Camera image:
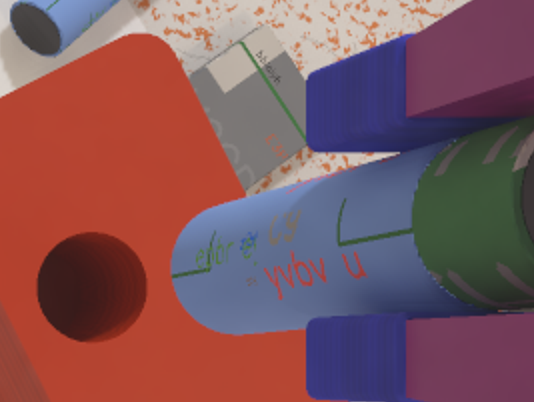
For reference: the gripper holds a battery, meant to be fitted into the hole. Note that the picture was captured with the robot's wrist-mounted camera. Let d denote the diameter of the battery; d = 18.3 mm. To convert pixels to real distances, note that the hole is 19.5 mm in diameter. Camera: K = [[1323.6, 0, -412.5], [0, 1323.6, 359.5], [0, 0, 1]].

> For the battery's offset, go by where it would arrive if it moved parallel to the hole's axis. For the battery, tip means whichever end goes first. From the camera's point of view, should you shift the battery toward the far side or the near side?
The near side
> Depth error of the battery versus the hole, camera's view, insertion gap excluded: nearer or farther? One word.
farther
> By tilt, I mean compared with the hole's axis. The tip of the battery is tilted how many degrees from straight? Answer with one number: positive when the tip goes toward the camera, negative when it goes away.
+2°
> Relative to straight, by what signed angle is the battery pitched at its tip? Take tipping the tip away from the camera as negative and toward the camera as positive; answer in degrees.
+2°
